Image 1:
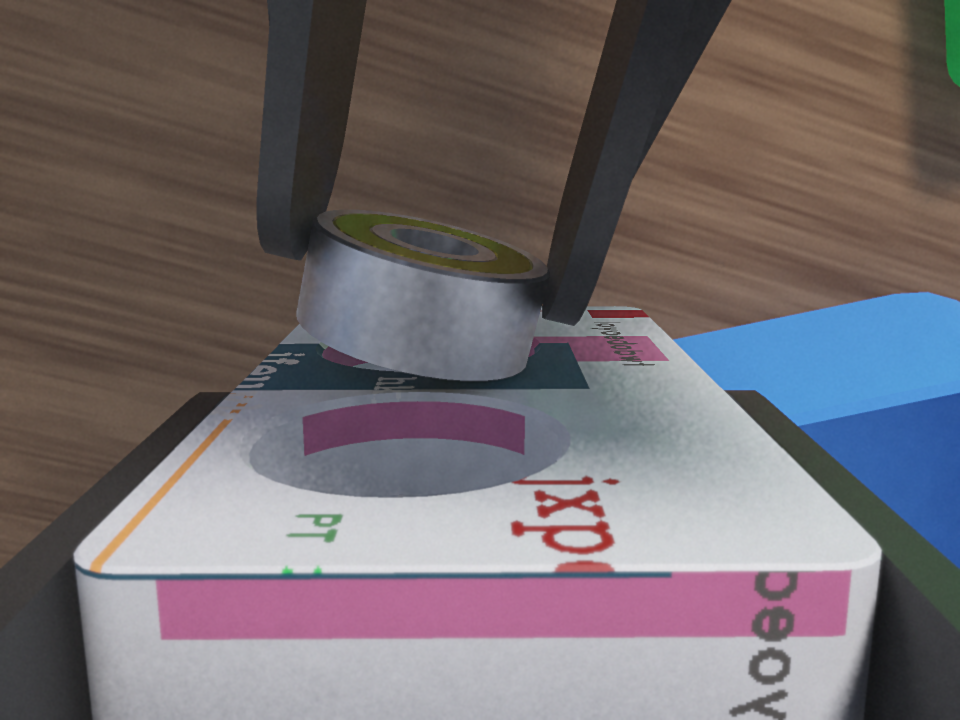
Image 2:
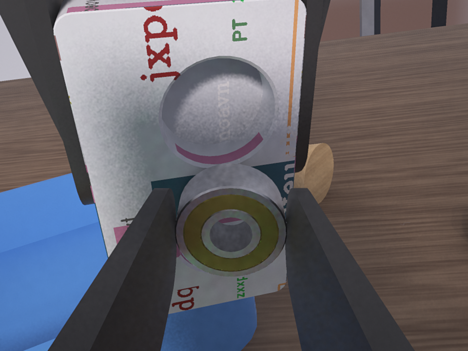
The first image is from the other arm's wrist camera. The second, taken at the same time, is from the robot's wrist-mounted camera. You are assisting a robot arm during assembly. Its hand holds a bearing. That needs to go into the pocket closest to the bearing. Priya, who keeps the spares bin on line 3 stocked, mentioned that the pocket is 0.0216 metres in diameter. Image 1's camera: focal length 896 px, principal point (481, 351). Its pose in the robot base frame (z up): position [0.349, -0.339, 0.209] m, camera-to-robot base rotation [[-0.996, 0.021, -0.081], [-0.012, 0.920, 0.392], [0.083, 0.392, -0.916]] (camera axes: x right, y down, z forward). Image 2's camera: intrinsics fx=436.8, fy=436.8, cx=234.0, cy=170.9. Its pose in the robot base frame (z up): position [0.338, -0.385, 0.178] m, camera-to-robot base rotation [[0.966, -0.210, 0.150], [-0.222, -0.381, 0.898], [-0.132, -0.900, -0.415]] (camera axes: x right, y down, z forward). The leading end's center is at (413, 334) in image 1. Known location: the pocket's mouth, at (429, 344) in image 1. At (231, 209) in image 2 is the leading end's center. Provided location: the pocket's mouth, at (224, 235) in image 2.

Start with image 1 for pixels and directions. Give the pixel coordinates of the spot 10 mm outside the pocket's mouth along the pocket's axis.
(427, 246)

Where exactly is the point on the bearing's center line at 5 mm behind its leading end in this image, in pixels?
(425, 281)

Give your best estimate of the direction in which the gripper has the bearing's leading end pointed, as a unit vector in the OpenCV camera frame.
[-0.23, 0.93, 0.30]

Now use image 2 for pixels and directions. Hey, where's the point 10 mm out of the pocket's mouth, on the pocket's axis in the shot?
(235, 268)

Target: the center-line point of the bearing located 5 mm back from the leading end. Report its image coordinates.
(231, 223)

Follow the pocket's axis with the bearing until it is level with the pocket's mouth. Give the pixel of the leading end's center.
(227, 200)

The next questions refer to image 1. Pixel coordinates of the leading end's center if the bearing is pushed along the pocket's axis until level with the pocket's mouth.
(414, 367)

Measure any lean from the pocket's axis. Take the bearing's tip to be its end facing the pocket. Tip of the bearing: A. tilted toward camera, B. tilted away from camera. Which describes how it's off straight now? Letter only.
B

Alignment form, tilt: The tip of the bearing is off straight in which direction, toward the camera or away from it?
The tip is off straight by 6° away from the camera.

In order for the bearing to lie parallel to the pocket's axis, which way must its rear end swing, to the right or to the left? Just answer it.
Left

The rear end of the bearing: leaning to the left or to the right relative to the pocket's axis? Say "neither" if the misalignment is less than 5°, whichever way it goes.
Right

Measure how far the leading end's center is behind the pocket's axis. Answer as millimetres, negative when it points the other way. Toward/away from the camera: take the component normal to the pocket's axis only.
-9.8

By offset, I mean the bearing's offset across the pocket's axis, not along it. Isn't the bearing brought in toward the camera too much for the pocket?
Yes

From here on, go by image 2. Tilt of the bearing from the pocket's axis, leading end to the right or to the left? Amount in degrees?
Right, 12°

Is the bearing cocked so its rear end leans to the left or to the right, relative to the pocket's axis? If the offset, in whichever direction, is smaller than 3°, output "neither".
Left

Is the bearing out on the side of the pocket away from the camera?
No

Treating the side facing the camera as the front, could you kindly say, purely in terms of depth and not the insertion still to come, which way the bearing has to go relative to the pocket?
Toward the back

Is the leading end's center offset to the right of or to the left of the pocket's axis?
Right

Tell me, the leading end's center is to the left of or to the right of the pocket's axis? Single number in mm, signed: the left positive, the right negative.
-3.2
